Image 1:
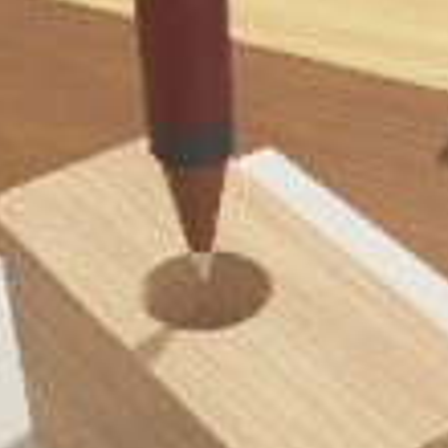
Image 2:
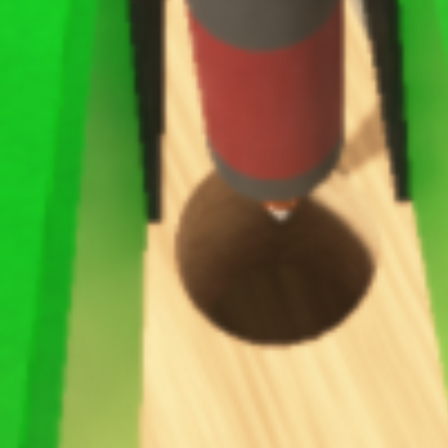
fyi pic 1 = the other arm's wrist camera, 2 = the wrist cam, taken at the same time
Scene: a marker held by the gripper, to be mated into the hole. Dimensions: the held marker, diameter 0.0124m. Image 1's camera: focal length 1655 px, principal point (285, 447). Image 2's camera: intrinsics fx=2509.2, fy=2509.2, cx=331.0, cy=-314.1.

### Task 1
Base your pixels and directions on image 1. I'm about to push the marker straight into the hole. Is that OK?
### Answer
Yes. It's lined up and straight, so slide it straight in.

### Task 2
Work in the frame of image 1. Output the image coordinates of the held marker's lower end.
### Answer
(203, 277)

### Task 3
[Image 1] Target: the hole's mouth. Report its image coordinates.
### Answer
(205, 289)

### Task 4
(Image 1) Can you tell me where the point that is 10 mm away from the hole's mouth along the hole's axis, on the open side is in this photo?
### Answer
(201, 235)

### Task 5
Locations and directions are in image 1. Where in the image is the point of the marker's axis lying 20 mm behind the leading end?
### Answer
(194, 161)

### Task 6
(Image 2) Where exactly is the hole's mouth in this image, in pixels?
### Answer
(277, 244)

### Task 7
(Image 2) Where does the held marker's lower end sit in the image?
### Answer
(281, 210)

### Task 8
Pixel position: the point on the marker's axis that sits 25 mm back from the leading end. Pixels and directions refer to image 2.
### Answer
(274, 127)

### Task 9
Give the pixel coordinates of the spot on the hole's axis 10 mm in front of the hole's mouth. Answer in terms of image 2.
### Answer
(274, 213)

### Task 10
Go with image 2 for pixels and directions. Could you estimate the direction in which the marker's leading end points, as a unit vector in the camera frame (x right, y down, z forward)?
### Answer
[0.01, 0.48, 0.88]

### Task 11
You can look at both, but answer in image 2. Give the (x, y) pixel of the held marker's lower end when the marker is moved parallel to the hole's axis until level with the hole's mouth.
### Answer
(282, 223)

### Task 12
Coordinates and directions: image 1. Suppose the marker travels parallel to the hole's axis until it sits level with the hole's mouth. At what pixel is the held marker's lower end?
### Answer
(205, 298)

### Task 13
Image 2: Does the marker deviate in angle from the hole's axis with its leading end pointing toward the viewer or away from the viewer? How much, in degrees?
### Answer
Away, 1°
